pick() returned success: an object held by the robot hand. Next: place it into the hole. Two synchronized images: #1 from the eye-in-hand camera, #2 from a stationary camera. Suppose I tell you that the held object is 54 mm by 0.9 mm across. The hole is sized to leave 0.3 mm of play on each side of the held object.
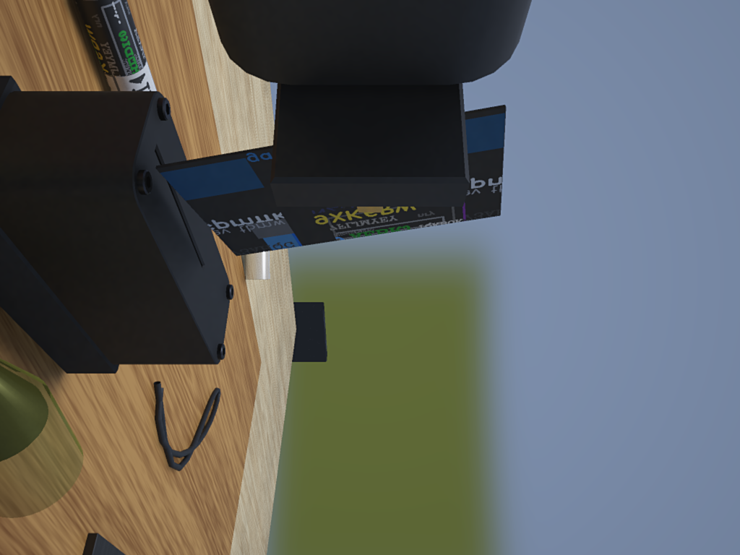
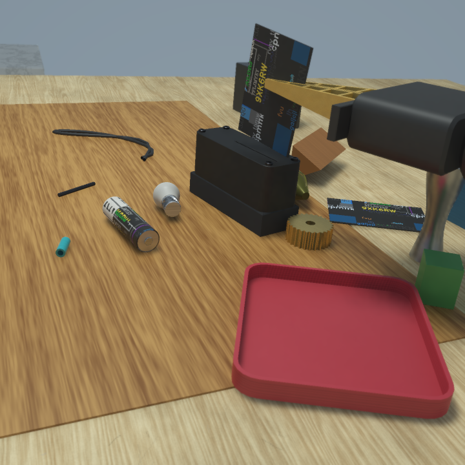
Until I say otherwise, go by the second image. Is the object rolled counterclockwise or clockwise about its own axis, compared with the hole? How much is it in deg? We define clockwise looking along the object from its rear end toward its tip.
Counterclockwise, 11°

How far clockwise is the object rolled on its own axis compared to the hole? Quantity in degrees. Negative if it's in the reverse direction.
-11

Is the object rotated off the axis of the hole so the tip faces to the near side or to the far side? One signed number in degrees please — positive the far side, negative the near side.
10

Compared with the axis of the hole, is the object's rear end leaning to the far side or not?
No

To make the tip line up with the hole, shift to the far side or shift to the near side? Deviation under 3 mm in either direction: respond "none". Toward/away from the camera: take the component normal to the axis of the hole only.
none

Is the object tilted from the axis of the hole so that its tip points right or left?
Left

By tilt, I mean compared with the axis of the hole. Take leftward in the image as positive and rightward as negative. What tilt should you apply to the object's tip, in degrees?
-5°
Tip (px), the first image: (201, 217)
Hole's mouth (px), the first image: (183, 215)
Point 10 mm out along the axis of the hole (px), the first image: (216, 215)
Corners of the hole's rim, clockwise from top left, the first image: (157, 148), (203, 264), (203, 268), (156, 153)
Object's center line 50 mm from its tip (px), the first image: (372, 189)
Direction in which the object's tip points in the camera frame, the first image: [-0.98, 0.14, 0.13]
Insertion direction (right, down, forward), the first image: [-1.00, 0.00, 0.00]
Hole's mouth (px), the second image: (255, 150)
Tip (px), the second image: (262, 143)
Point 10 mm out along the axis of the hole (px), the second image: (256, 138)
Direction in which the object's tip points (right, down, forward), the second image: [-0.14, 0.80, 0.58]
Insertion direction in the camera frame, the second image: [-0.07, 0.90, 0.43]
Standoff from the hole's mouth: 7 mm
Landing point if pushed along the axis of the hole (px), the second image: (261, 151)
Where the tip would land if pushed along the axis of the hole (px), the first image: (178, 217)

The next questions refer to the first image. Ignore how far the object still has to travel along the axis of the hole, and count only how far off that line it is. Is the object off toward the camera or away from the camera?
toward the camera

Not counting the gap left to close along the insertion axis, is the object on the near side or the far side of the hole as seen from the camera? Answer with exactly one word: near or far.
near
